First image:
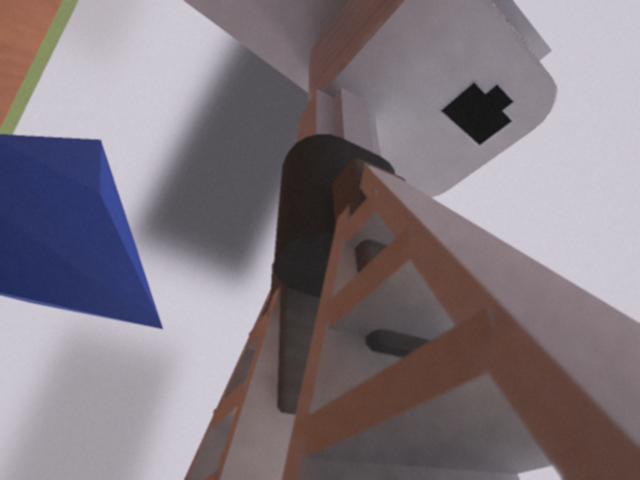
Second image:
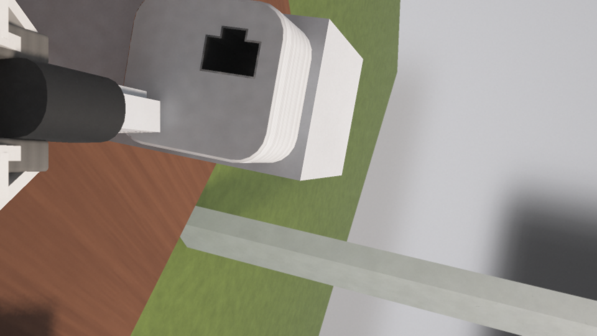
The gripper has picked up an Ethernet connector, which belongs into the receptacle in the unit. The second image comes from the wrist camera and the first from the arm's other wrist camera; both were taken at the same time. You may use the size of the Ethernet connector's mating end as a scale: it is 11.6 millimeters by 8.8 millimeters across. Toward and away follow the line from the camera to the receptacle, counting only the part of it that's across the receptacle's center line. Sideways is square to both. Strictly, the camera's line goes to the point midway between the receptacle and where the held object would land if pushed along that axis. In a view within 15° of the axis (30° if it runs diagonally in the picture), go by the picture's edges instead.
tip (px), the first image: (336, 118)
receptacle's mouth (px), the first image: (476, 115)
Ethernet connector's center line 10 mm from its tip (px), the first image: (338, 153)
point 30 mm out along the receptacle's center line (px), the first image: (540, 247)
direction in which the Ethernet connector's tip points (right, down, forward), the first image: [0.00, -0.75, 0.66]
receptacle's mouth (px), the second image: (230, 56)
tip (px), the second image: (137, 117)
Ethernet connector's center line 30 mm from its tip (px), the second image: (22, 101)
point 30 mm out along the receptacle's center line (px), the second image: (145, 15)
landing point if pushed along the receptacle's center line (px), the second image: (138, 117)
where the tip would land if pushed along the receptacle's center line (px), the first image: (336, 117)
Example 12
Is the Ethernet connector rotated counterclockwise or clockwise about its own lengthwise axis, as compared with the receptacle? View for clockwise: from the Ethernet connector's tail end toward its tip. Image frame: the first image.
counterclockwise
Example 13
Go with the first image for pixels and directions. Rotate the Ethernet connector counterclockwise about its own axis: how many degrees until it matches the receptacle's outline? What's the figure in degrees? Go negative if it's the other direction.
-11
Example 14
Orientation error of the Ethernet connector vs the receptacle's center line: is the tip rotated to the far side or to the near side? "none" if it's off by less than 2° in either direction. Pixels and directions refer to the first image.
none
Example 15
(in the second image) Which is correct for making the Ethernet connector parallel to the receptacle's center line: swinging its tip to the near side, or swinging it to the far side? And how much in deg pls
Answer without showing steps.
far side, 1°
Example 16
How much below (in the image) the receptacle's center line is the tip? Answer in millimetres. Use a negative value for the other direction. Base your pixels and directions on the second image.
17.5
